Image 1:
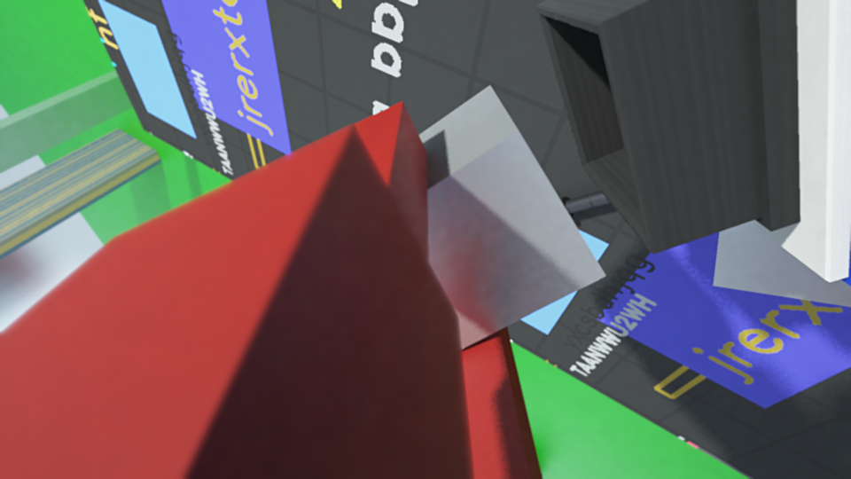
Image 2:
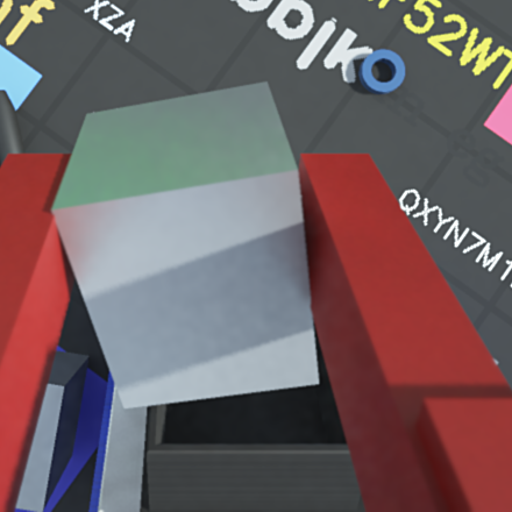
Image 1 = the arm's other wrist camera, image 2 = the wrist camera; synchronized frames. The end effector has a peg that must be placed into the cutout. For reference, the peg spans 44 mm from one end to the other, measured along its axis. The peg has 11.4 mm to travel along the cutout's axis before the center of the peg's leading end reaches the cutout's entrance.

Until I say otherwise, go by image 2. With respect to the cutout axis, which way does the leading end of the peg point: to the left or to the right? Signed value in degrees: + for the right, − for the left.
11
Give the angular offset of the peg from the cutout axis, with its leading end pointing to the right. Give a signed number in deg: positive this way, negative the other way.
11
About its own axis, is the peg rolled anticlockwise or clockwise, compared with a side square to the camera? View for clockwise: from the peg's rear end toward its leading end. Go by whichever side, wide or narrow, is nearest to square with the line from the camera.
Clockwise
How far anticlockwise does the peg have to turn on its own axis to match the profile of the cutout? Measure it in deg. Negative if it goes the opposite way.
0
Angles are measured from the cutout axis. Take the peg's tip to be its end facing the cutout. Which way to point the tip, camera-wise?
Toward the camera.
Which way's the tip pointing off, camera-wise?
Away from the camera.
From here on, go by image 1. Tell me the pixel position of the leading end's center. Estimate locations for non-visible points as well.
(543, 172)
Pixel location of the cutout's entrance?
(588, 119)
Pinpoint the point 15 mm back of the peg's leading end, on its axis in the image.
(483, 209)
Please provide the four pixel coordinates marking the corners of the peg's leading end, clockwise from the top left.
(490, 85), (518, 130), (606, 275), (558, 198)
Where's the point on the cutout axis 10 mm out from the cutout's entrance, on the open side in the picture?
(540, 139)
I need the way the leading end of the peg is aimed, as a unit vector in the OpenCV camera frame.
[0.82, -0.50, -0.30]
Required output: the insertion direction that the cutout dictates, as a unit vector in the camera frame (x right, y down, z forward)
[0.91, -0.35, -0.22]
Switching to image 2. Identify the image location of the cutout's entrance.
(248, 367)
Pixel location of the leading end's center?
(215, 327)
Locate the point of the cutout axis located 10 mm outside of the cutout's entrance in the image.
(251, 332)
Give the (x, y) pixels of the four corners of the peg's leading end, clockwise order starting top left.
(137, 284), (288, 261), (319, 383), (124, 408)
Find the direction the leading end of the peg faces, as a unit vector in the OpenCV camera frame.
[0.19, 0.84, 0.52]
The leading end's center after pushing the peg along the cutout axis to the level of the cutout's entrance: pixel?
(214, 366)
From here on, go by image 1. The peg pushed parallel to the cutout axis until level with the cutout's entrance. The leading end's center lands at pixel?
(596, 151)
